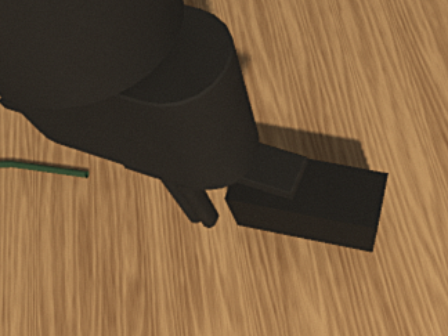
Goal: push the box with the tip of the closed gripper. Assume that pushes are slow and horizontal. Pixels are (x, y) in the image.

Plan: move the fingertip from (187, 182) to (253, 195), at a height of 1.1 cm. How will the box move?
It slides along with almost no turn.
